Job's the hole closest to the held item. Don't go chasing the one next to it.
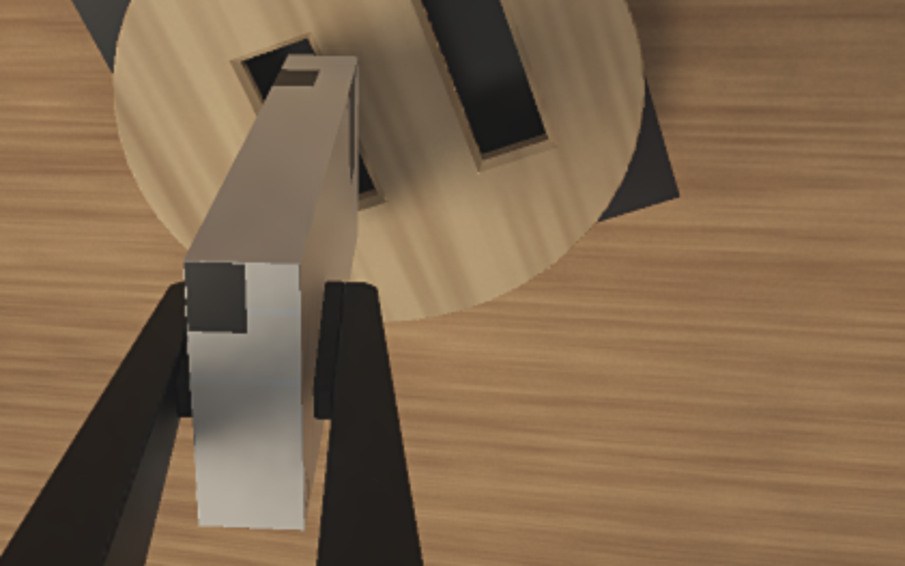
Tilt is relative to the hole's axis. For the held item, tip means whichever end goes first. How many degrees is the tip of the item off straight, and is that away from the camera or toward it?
8°, away from the camera
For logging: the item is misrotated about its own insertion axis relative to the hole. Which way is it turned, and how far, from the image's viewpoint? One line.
clockwise 21 degrees
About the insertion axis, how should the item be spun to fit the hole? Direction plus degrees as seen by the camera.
CCW 21°
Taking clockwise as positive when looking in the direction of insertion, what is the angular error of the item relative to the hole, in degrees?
21°
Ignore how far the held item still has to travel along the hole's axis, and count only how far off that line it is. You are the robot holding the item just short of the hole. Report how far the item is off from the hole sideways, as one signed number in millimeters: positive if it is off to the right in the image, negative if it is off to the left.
+2.4 mm
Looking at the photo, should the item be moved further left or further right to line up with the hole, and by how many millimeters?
Further left, 2.4 mm
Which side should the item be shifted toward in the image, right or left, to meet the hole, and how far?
Left, 2.4 mm
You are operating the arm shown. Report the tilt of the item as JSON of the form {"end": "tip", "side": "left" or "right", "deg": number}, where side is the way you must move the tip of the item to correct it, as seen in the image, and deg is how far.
{"end": "tip", "side": "left", "deg": 4}
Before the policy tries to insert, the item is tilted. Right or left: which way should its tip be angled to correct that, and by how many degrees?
Left, 4 degrees
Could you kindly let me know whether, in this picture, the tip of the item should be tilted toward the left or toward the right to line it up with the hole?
The tip should be tilted toward the left.
